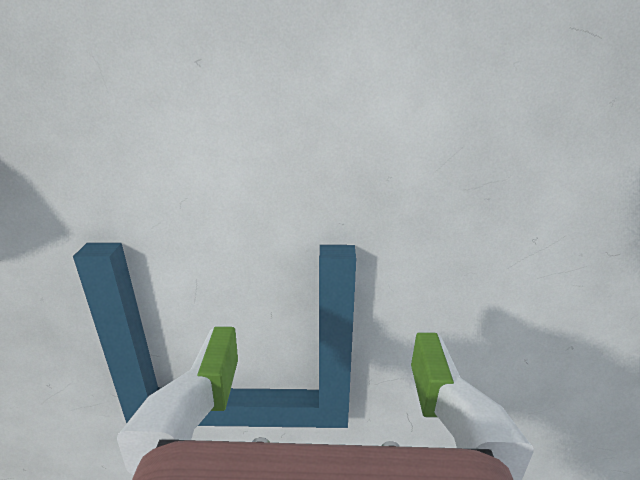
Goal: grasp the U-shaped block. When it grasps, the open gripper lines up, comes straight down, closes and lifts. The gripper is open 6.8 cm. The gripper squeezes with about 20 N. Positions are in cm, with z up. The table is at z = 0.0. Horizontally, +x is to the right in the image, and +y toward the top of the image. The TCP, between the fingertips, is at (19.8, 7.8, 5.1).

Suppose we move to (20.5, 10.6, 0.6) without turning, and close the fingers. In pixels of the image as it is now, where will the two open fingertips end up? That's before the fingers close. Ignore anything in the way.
(265, 227) and (417, 231)

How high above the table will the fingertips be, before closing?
0.6 cm

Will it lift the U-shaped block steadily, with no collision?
No
